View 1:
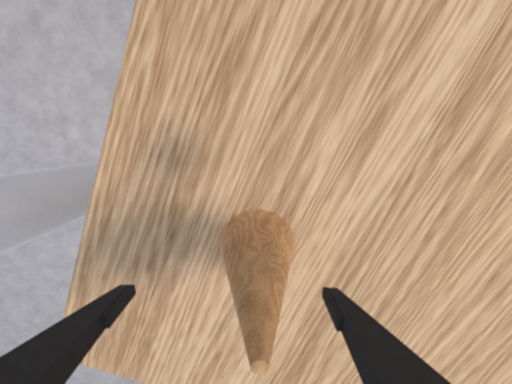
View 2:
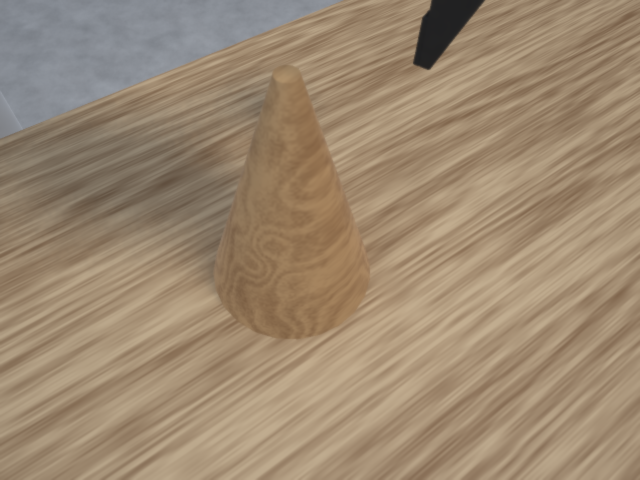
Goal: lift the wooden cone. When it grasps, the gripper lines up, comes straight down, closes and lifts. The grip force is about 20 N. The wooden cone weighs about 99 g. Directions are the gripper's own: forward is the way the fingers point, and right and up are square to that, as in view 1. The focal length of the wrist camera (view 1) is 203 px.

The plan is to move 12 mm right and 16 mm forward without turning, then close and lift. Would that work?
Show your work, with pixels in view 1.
Open fingertips: (178, 266) and (334, 268)
Their height above the table: 86 mm
Way in: clear.
Between the pads: nothing. They close 22 mm to the side of it.
Answer: No.
